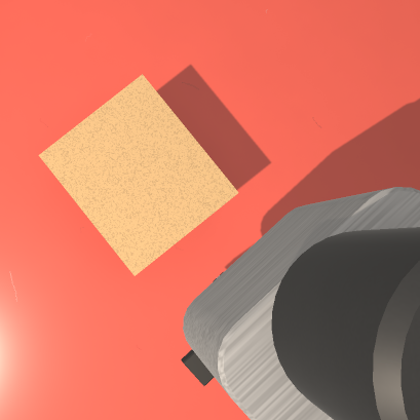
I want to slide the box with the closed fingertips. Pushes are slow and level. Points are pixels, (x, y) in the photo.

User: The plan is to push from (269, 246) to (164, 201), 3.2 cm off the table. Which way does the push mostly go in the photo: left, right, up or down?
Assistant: left

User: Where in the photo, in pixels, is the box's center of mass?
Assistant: (134, 183)

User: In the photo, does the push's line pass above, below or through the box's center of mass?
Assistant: Through it

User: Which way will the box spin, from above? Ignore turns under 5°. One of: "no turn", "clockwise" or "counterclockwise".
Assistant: no turn
